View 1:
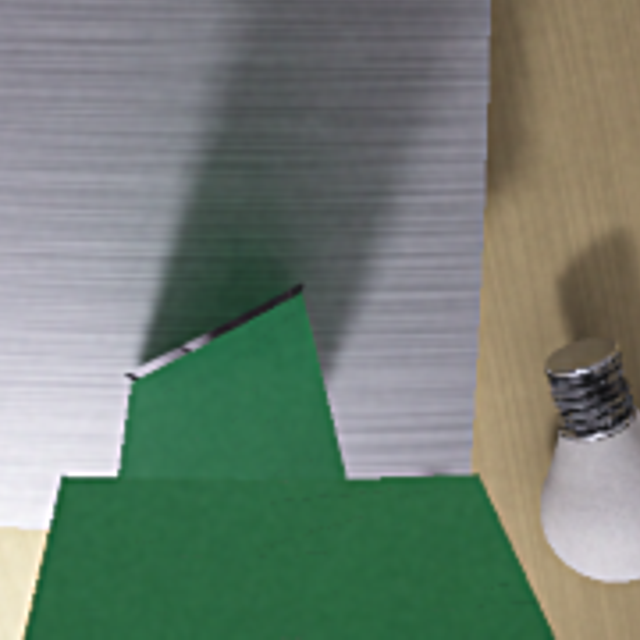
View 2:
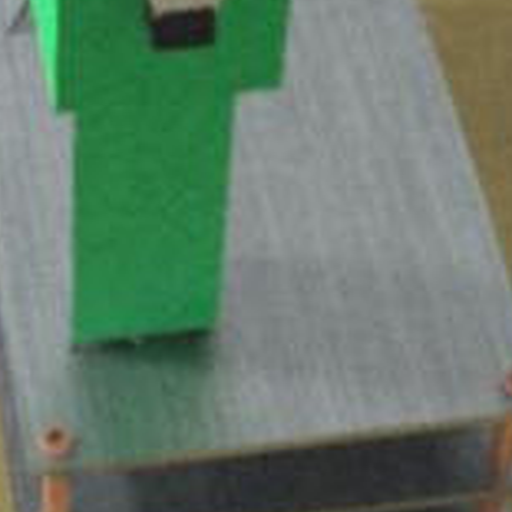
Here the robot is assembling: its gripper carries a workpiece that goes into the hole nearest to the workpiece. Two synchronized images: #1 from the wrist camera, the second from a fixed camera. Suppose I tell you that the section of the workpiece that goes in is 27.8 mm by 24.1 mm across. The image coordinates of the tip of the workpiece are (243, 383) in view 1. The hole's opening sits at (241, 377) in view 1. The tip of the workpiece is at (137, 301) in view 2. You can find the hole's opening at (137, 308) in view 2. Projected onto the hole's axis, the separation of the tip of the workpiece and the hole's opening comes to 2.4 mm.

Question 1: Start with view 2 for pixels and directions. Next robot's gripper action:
It's lined up and straight, so guide it straight in.
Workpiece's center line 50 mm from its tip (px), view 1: (256, 535)
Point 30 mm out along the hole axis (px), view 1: (248, 457)
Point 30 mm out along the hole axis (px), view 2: (142, 206)
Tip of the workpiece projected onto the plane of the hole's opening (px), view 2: (137, 309)
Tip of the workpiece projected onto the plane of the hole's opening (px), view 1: (242, 378)
